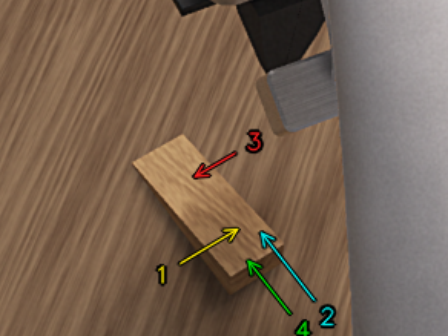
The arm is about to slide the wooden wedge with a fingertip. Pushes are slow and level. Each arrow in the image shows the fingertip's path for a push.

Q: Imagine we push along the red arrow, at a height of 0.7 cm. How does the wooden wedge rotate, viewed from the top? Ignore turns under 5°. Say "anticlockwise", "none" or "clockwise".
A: anticlockwise
